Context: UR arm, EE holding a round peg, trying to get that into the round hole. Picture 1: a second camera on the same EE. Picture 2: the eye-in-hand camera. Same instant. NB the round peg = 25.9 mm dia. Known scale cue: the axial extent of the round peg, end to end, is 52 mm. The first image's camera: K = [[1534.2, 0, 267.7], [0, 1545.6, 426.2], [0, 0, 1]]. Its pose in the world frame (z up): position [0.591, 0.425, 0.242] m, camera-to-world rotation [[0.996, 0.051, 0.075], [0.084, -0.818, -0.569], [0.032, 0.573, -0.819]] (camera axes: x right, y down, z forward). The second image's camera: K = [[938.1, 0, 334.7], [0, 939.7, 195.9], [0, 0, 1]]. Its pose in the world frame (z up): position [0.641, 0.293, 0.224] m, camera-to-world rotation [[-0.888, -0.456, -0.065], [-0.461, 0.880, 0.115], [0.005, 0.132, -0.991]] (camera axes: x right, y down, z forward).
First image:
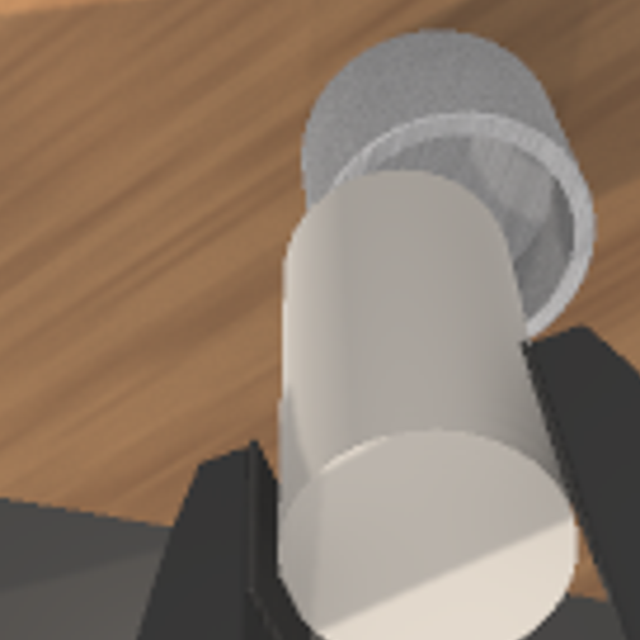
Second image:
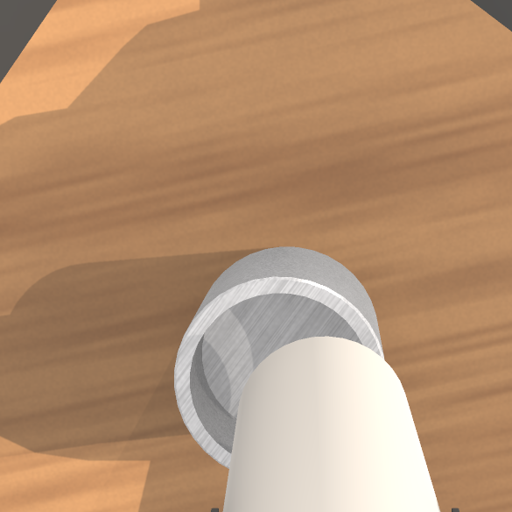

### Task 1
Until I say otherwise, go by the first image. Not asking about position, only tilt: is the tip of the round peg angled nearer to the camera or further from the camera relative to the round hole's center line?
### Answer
Further
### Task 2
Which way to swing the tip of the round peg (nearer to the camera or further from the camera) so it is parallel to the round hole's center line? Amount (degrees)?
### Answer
2 degrees nearer
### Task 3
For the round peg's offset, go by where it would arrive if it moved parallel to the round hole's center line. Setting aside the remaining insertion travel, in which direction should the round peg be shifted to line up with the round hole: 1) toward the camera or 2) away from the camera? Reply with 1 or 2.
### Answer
2
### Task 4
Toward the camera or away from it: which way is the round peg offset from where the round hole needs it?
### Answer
Toward
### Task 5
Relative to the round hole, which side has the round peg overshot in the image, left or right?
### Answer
Left
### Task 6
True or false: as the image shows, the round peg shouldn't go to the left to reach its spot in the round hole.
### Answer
True
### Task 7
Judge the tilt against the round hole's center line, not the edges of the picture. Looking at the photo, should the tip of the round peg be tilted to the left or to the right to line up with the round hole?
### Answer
To the left.
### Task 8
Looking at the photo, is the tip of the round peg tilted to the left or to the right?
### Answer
To the right.
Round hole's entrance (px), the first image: x=454, y=247
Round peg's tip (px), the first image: x=396, y=274
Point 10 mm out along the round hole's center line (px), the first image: x=465, y=289
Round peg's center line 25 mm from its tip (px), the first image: x=409, y=390
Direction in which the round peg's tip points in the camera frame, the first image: [0.02, -0.55, 0.84]
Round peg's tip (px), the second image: x=323, y=418
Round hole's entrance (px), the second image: x=280, y=381
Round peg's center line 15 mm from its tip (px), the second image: x=326, y=463
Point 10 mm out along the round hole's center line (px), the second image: x=276, y=404
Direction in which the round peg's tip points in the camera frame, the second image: [-0.04, -0.18, 0.98]
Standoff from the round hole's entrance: 7 mm
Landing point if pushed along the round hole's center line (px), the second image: x=323, y=401
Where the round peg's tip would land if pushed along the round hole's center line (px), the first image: x=390, y=244
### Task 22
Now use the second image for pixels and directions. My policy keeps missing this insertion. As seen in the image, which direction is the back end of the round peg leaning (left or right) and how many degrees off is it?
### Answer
Right, 2 degrees
